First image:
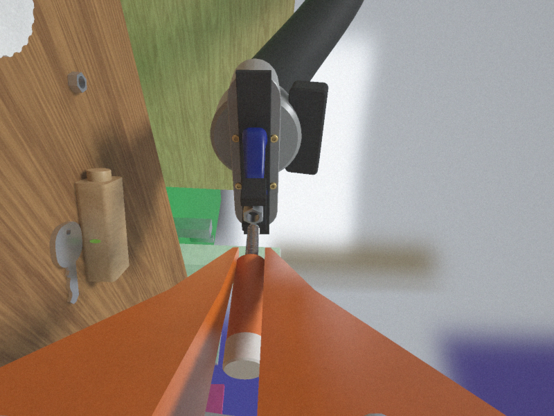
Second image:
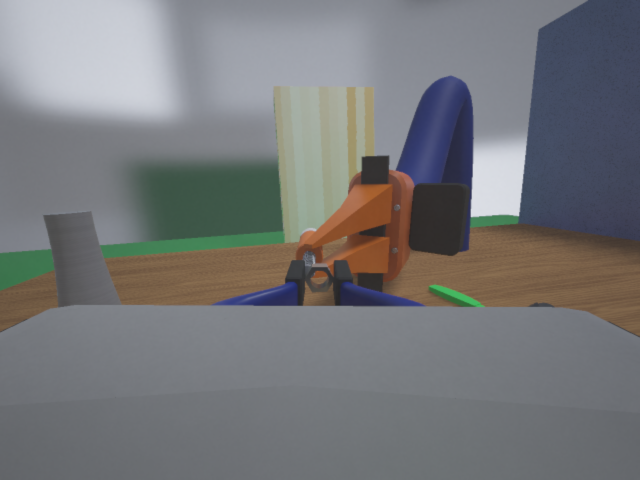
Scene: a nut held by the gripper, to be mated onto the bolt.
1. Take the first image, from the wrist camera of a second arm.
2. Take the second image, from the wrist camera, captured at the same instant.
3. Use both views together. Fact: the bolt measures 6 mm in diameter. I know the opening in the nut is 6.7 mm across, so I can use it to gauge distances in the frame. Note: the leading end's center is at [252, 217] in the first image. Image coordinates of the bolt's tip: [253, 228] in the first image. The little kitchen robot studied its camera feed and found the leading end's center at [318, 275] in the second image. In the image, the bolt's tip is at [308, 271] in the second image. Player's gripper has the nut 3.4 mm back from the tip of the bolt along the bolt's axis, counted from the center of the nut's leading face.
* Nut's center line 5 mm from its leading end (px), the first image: [253, 210]
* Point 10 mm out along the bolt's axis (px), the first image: [254, 215]
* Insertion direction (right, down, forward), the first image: [0.01, 0.61, -0.80]
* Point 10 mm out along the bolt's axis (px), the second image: [307, 280]
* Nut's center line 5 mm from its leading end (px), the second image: [319, 279]
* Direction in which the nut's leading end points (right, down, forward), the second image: [-0.05, -0.15, 0.99]
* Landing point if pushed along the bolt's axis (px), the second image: [318, 272]
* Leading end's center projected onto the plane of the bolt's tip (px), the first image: [252, 221]

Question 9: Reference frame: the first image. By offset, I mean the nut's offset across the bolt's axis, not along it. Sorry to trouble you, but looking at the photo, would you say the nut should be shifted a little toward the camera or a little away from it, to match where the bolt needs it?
away

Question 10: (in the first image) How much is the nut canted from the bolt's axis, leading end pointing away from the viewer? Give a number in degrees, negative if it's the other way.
2
